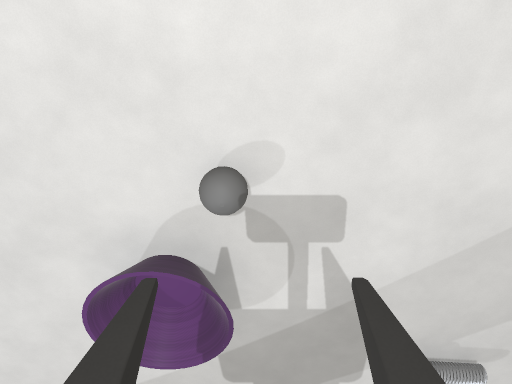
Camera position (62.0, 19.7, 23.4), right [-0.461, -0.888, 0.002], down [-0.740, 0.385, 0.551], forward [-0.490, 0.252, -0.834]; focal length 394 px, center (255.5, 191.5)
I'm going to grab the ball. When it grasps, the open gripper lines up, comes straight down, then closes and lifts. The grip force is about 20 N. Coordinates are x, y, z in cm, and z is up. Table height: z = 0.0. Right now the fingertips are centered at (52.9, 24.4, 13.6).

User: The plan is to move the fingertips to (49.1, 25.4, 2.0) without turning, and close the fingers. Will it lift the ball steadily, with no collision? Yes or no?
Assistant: No
